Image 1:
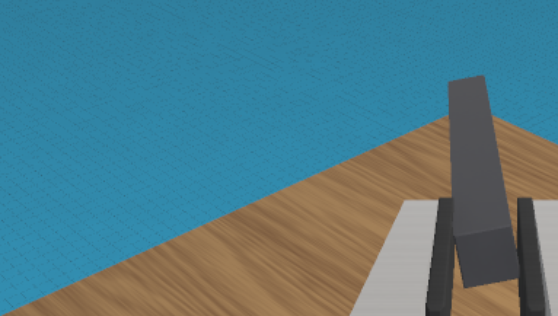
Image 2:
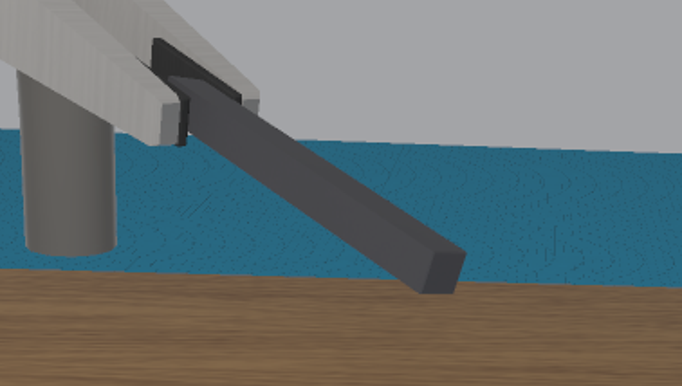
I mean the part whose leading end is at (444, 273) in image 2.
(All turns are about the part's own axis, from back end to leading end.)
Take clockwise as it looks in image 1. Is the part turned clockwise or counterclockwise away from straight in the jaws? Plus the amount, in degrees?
Counterclockwise, 10°

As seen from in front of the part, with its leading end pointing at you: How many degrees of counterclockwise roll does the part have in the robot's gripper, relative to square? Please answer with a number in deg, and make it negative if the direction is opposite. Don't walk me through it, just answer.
-10

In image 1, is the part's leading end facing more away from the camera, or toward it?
Away
